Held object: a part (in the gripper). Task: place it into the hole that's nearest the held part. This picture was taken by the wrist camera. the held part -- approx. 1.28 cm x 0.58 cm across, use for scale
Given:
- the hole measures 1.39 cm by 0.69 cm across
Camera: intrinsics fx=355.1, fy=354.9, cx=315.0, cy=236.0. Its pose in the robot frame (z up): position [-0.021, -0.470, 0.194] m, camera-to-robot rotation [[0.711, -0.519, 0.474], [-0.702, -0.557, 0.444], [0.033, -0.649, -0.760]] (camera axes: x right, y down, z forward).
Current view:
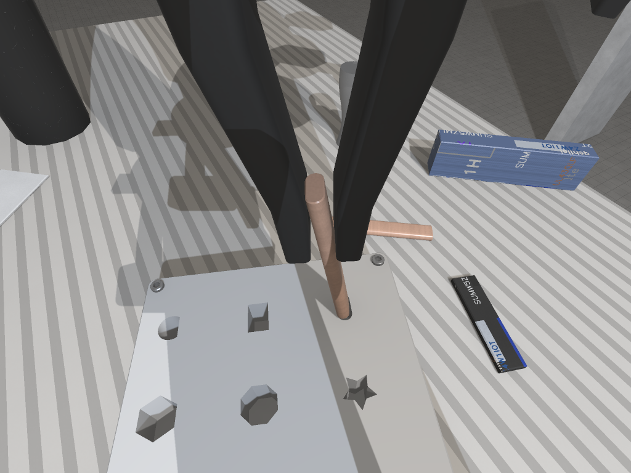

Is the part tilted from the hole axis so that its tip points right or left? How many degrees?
7 degrees right

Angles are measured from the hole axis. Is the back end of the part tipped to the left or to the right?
left

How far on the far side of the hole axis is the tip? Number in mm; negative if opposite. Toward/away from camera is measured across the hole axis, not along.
-0.9

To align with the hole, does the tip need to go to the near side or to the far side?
far side

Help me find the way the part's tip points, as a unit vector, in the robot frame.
[0.17, -0.11, -0.98]

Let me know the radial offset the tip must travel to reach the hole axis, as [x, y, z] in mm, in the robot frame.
[0.9, 0.3, 0.0]

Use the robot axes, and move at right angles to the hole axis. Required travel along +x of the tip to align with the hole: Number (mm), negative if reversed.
0.9

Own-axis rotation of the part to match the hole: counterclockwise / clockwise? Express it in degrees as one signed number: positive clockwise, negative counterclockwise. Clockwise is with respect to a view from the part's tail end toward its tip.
-6

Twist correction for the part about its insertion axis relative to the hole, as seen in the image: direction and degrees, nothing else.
counterclockwise 6°

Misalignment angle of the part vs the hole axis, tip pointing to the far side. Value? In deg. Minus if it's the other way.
2

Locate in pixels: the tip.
[342, 306]

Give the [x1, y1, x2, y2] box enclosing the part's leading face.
[335, 293, 349, 319]

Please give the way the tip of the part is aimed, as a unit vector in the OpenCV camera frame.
[0.17, 0.61, 0.77]

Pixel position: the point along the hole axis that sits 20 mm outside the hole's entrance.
[344, 283]

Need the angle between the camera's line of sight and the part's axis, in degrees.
28

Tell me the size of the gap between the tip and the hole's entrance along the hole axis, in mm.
2.1

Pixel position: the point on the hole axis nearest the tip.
[343, 304]

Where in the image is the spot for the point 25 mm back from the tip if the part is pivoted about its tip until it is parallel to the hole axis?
[343, 275]

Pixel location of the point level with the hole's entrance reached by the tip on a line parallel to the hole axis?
[342, 308]
